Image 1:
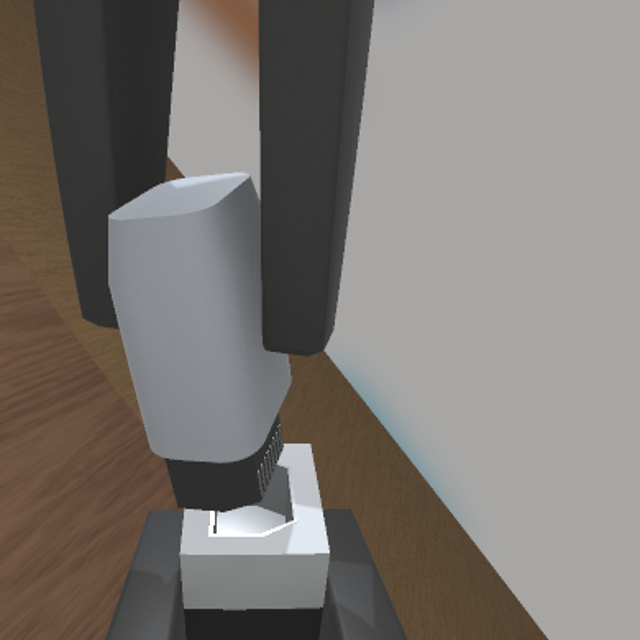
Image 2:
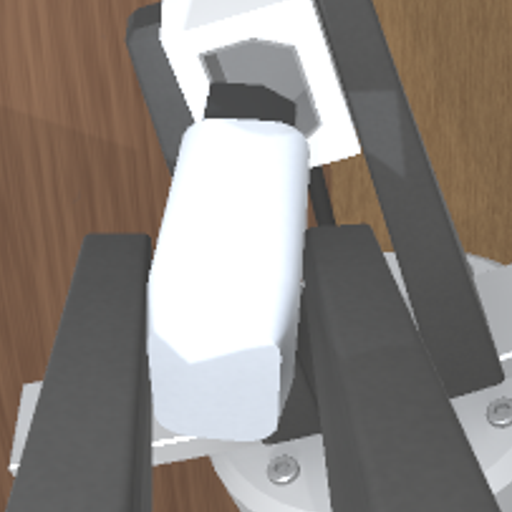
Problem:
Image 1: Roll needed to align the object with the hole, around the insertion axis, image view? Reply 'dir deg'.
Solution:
ccw 18

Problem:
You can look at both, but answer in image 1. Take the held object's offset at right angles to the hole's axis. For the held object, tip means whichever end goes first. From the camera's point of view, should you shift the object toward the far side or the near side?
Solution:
The far side

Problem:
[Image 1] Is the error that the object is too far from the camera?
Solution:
No

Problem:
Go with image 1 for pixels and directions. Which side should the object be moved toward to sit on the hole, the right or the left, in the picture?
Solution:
right

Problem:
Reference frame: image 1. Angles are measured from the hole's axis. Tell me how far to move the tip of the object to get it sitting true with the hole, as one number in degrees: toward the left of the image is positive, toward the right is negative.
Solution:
9°
